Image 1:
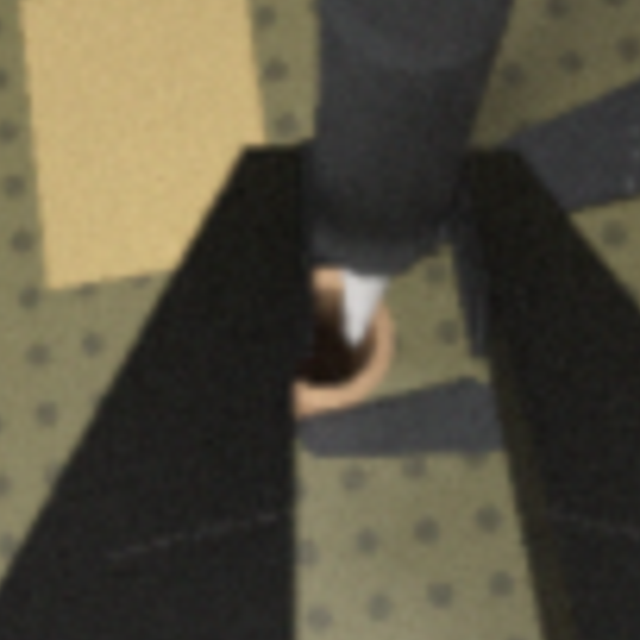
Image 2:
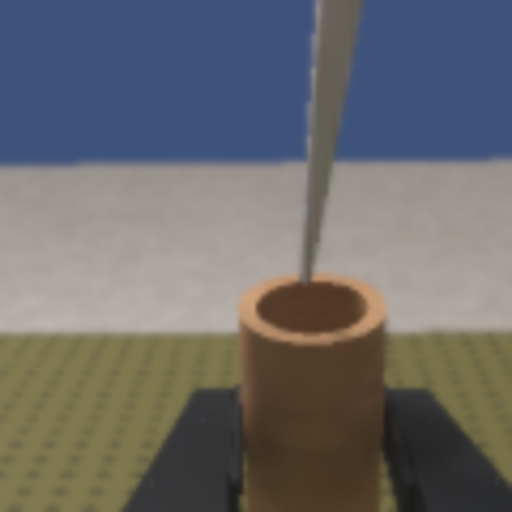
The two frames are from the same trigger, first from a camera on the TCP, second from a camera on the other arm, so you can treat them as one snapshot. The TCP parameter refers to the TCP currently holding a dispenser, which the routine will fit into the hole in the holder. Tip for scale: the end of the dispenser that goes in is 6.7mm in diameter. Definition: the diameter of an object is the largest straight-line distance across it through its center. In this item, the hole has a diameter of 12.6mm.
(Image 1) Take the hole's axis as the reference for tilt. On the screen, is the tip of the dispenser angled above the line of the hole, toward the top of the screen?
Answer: No

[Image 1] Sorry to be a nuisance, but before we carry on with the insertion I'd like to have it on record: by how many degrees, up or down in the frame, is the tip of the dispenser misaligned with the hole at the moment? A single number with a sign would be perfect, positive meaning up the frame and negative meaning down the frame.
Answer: -7°

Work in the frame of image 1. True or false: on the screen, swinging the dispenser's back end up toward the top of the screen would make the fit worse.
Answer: True

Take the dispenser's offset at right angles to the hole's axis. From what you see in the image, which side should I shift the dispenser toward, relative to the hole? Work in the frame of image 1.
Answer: The left

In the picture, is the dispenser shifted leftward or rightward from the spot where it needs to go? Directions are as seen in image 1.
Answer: It's shifted rightward.

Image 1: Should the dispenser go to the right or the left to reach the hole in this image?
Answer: The left
